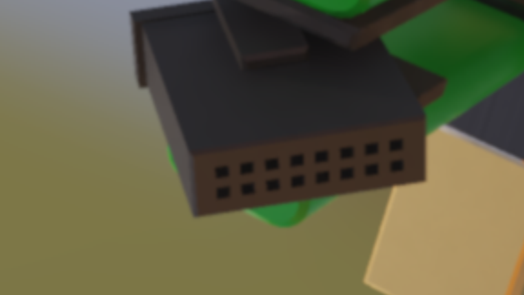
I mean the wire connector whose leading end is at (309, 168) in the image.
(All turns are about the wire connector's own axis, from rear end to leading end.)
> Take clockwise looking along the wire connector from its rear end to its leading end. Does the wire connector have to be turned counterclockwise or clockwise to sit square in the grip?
Counterclockwise
